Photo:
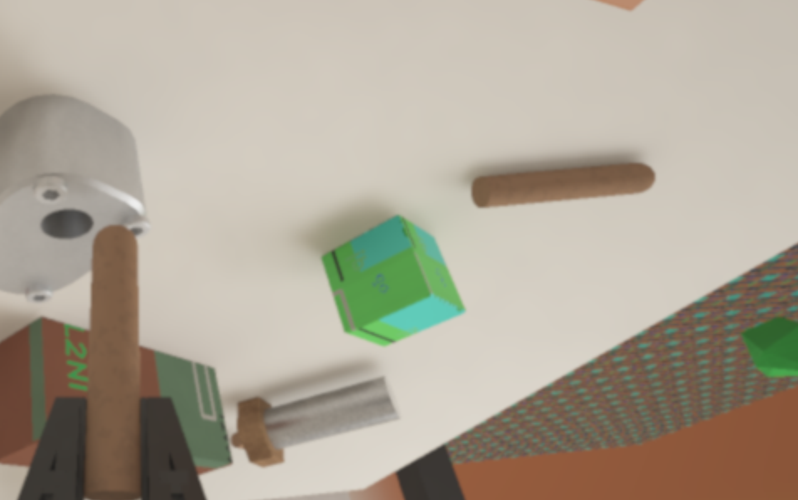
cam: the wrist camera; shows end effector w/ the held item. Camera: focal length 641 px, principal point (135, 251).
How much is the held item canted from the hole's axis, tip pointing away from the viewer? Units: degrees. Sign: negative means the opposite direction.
1
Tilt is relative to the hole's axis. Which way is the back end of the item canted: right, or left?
It's canted left.
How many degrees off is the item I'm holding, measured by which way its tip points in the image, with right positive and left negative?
6°
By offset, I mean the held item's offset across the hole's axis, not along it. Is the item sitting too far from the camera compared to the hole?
No
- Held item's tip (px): (115, 228)
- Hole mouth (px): (67, 224)
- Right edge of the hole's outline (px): (93, 222)
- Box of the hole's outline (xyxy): [40, 208, 93, 239]
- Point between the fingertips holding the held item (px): (113, 402)
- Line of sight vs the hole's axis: 55°
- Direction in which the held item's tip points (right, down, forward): [-0.01, -0.84, 0.54]
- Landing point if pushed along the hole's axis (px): (111, 195)
